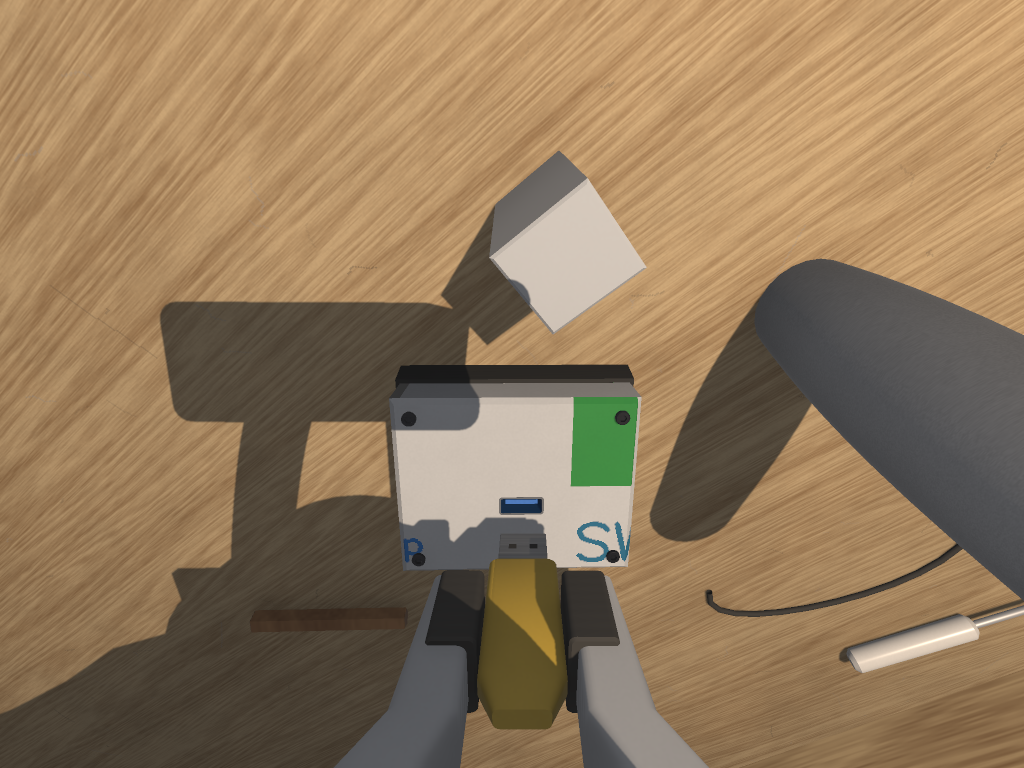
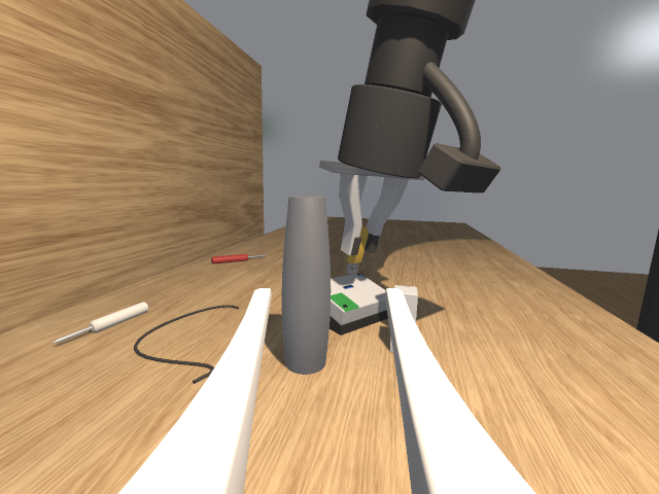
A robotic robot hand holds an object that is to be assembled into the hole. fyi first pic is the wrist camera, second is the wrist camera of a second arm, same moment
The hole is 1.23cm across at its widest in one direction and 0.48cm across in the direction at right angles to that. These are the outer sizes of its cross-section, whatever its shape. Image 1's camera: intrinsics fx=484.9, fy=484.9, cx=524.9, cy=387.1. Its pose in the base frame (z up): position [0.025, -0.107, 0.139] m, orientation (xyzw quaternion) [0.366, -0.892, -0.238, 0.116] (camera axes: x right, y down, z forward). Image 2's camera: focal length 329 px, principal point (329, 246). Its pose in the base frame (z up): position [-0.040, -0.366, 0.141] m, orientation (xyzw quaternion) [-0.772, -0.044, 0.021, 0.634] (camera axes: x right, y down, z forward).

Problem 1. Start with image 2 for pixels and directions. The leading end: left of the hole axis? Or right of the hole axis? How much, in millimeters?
0 mm
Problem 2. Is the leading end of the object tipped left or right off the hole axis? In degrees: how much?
1° left
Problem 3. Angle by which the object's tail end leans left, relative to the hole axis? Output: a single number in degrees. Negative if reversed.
-1
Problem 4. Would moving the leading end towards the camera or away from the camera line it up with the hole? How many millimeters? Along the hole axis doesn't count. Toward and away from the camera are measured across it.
0 mm
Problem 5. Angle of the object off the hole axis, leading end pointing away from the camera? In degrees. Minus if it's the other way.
-1
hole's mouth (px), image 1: (521, 505)
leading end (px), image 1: (523, 540)
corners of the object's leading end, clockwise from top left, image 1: (500, 532), (545, 533), (545, 547), (500, 547)
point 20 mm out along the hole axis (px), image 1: (523, 546)
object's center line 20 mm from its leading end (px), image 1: (522, 593)
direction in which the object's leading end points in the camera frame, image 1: [0.00, -0.30, 0.95]
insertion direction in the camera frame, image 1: [-0.03, -0.30, 0.95]
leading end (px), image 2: (351, 272)
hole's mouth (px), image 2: (348, 286)
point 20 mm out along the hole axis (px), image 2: (352, 270)
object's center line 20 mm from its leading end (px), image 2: (355, 254)
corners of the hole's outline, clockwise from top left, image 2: (342, 286), (351, 284), (354, 286), (345, 289)
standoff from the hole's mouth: 17 mm
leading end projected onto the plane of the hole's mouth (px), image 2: (348, 286)
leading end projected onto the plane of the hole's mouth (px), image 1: (521, 505)
